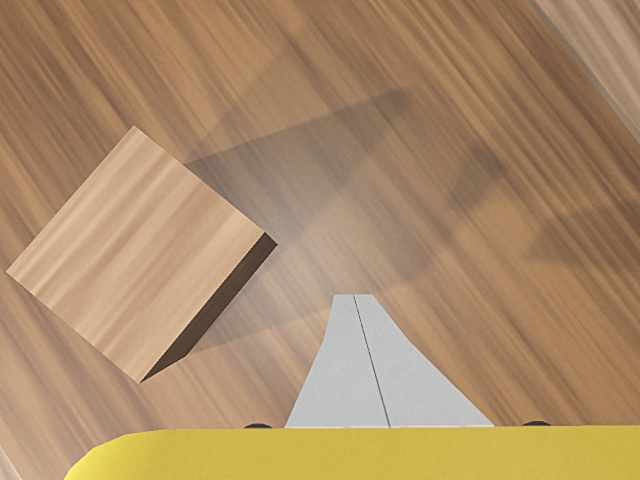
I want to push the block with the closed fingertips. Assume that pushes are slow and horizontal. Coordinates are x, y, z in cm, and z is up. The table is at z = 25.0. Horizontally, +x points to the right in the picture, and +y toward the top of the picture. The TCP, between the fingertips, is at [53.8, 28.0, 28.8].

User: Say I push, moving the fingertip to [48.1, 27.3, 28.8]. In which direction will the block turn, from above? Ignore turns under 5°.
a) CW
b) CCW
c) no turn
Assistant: a
